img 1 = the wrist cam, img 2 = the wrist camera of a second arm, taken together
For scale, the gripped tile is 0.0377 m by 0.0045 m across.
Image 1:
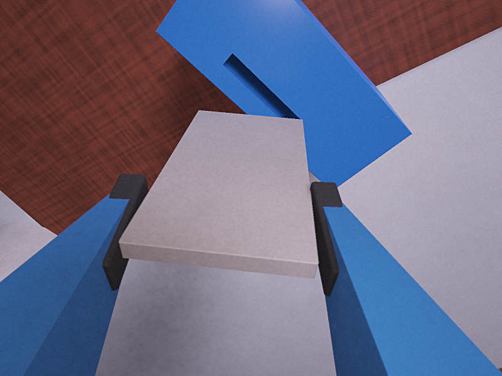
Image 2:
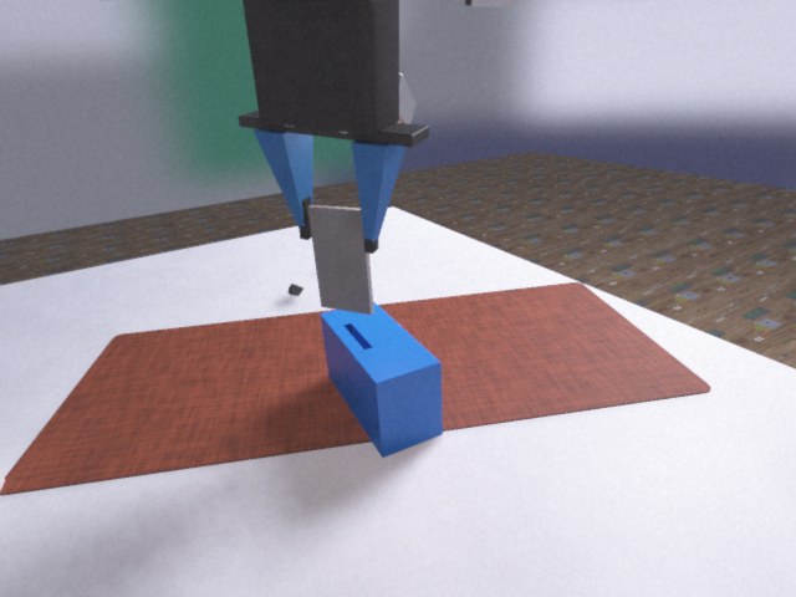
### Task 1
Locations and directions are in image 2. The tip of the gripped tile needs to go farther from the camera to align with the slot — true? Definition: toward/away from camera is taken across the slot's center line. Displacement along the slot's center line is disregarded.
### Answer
yes

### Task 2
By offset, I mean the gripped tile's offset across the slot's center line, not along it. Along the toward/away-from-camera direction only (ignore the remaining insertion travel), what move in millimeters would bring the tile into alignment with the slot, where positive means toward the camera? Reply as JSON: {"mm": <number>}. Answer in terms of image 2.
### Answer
{"mm": -1.1}

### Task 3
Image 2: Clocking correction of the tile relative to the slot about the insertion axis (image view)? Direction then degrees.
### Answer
CW 39 deg

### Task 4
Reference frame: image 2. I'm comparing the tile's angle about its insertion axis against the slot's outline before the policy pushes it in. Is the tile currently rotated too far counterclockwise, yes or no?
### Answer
Yes.
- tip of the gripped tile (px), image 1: [250, 120]
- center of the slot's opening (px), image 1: [263, 93]
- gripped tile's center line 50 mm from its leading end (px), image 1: [230, 202]
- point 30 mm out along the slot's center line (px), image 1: [258, 122]
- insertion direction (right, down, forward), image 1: [0.09, -0.56, 0.82]
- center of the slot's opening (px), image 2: [357, 335]
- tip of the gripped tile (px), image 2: [347, 309]
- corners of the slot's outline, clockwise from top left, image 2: [343, 325], [351, 323], [372, 347], [364, 349]
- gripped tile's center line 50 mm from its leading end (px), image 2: [339, 237]
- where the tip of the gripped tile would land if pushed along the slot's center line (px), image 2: [350, 337]
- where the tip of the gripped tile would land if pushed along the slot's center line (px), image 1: [254, 101]
